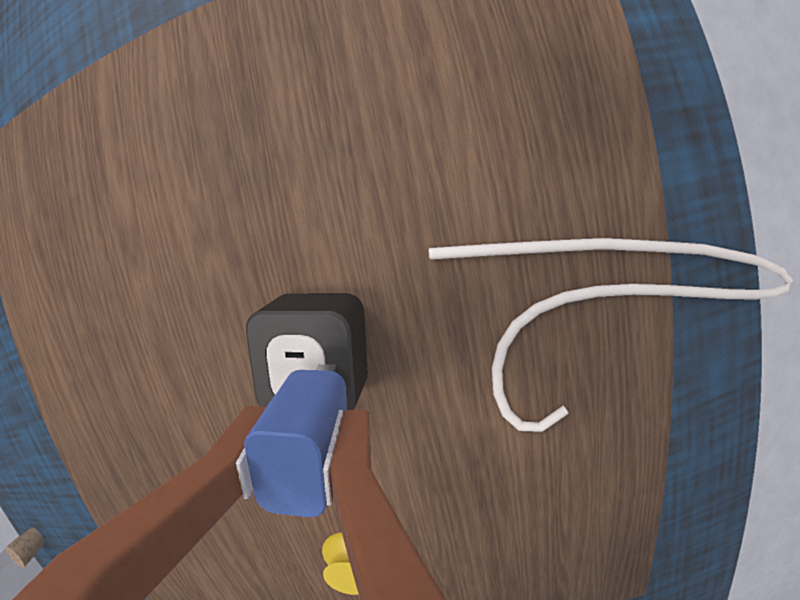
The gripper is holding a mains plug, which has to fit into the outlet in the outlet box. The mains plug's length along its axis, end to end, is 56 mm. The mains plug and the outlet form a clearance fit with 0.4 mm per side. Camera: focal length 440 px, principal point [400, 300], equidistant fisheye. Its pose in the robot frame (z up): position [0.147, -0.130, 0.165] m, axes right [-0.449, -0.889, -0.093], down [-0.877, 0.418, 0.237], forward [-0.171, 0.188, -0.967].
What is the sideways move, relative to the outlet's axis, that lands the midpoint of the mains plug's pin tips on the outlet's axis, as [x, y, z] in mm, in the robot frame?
[8.2, 8.9, 0.0]
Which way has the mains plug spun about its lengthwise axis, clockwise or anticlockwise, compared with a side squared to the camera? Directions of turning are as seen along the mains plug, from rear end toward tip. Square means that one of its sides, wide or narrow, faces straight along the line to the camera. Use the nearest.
anticlockwise
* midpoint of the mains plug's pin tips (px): [328, 382]
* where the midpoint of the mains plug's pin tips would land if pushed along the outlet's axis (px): [328, 382]
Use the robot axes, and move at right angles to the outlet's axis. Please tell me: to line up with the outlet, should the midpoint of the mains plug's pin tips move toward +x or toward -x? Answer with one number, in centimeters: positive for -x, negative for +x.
-0.8
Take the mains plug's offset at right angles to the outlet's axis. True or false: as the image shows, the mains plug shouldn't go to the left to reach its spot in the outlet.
False
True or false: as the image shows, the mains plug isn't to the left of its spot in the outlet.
True
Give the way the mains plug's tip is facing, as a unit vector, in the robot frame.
[0.02, 0.04, -1.00]
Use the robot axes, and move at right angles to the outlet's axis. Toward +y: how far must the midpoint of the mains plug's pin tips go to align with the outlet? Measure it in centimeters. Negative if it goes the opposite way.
0.9
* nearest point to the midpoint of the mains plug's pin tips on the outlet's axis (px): [296, 372]
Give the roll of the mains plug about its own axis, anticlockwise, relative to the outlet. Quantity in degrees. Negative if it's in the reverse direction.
-2
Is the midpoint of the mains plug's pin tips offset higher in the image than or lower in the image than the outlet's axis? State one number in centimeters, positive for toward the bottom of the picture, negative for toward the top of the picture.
0.3
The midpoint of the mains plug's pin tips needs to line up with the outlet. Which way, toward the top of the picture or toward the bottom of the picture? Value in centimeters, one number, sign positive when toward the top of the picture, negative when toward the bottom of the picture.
0.3
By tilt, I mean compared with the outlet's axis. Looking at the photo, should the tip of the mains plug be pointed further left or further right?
It should be pointed further right.
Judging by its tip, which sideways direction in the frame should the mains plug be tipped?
Right
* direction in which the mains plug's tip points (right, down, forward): [0.04, -0.24, 0.97]
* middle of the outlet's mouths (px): [296, 371]
